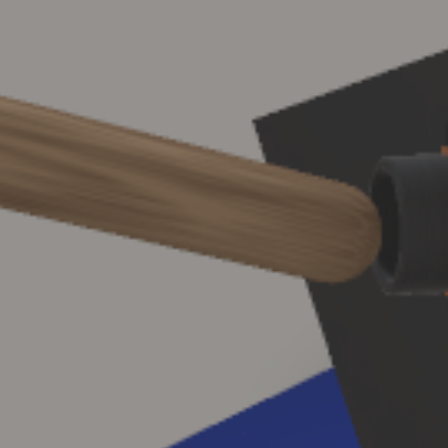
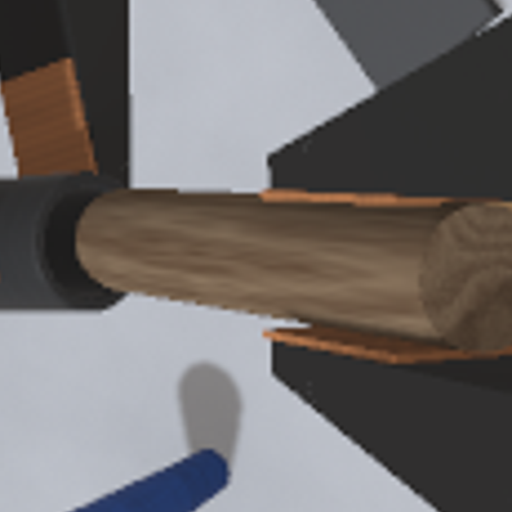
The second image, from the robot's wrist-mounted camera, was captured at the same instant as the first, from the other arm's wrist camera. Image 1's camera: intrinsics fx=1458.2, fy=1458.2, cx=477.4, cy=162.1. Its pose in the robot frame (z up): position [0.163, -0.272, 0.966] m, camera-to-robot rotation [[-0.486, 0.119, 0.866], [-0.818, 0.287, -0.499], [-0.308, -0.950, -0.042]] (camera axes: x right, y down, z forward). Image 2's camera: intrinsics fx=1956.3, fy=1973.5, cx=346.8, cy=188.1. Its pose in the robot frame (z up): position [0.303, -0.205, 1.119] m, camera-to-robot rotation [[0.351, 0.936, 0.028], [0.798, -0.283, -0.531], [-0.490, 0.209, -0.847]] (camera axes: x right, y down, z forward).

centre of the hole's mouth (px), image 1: (383, 225)
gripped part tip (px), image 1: (378, 243)
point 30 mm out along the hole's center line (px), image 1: (96, 238)
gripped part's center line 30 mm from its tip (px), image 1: (99, 175)
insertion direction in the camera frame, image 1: [0.95, -0.03, 0.32]
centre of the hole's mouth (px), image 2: (92, 241)
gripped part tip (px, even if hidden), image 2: (110, 237)
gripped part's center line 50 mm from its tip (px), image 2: (317, 260)
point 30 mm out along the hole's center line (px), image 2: (275, 236)
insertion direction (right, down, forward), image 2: [-0.68, 0.04, 0.73]
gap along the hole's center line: 0.7 mm
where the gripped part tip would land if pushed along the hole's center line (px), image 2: (106, 237)
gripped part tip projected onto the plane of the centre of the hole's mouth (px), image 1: (384, 243)
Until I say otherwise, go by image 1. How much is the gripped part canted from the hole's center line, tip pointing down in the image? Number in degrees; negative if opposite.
16
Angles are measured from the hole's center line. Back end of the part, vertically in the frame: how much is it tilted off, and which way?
16°, up
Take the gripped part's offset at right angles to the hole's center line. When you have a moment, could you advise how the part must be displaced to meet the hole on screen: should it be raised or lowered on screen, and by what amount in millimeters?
Raised, 1.9 mm
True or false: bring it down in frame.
False
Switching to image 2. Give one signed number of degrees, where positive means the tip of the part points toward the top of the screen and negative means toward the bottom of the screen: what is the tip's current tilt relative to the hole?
3
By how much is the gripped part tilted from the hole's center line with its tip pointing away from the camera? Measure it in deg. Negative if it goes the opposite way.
16
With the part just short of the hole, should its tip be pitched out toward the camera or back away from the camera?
Out toward the camera
